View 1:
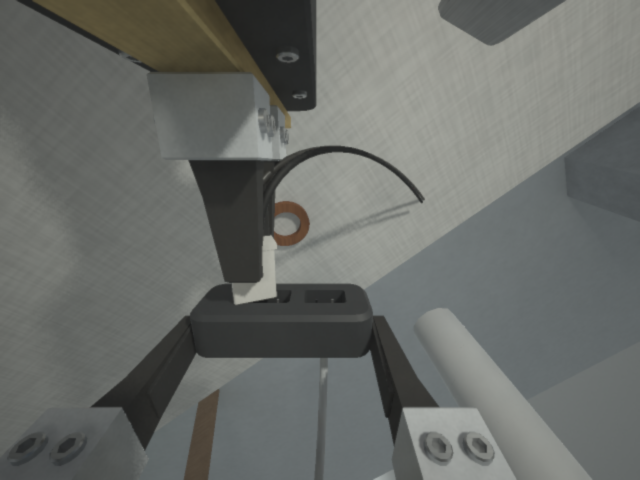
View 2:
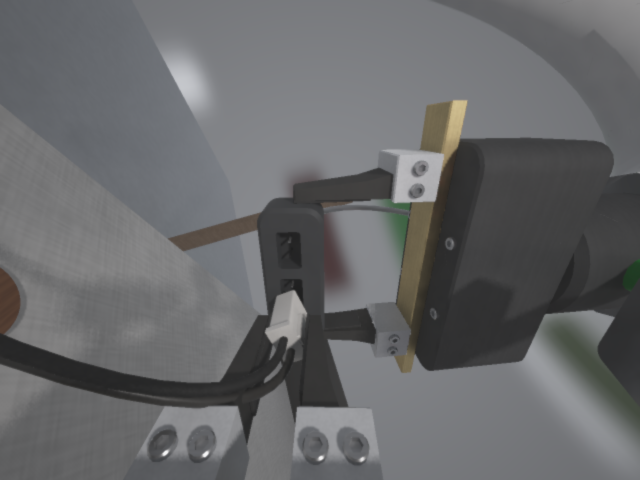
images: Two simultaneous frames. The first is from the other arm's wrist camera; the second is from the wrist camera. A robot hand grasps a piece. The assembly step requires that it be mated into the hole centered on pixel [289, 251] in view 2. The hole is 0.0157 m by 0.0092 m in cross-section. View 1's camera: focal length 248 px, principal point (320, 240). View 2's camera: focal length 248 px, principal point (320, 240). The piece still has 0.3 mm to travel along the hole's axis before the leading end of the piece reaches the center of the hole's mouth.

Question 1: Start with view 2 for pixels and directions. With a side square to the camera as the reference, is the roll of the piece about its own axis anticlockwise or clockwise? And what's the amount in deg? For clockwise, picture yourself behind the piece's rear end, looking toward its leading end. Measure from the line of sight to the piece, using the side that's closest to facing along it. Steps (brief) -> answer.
Across its leading end, its midline runs from (283, 309) to (301, 302)
Square to the camera, that would run from (282, 305) to (302, 307)
So it's rolled about 31° anticlockwise
Answer: anticlockwise, 31 degrees

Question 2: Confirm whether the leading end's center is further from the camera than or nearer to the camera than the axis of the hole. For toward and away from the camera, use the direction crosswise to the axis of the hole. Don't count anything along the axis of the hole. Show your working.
View 2: leading end at (292, 306), hole at (289, 251)
View 1: leading end at (254, 295), hole at (324, 296)
Let g be the gap along the axis, d the offset away from view 2's camera, and s the offset to the right in view 2
s ≈ 6.1 mm
In view 2 it looks 22.2 mm out along the axis: 0.47 g + 0.88 d - 0.06 s = 22.2
In view 1 it looks 0.0 mm out along the axis: 0.86 g + 0.11 d - 0.49 s = 0.0
Solving: g = 0.2 mm, d = 25.5 mm
Answer: further

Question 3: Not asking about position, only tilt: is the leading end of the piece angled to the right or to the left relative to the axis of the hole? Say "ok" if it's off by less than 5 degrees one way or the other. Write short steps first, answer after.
Leading end at (292, 306)
20 mm back along its center line: (287, 342)
If it were straight, that would be at (285, 343)
The difference has a component of 1.8 px to the right
At about 2.83 px/mm, that's 1.8 / 2.83 = 0.6 mm
Its rear end leans asin(0.6 / 20) = 2° that way, so its leading end points to the left
Answer: ok

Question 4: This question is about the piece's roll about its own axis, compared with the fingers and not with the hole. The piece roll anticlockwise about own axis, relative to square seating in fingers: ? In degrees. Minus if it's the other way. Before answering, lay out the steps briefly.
Across its leading end, its midline runs from (283, 309) to (301, 302)
Square in the fingers, that would run from (282, 306) to (302, 305)
So it's rolled about 22° anticlockwise
Answer: 22

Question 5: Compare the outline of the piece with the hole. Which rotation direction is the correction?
Clockwise

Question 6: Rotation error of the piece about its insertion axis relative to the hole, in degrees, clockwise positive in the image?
-22

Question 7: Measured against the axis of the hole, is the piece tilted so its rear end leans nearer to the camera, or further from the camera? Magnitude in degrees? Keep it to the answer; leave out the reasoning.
nearer, 1 degree

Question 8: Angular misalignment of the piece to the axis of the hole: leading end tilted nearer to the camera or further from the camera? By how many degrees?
further, 1 degree
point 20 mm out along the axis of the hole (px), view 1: (324, 245)
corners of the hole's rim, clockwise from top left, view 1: (304, 290), (344, 290), (346, 302), (302, 302)
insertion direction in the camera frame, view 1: [0.00, 0.95, 0.30]
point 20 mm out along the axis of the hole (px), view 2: (280, 280)
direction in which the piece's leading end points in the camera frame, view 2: [-0.02, -0.40, 0.92]
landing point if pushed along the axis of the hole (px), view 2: (292, 305)
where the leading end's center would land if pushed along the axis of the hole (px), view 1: (254, 296)
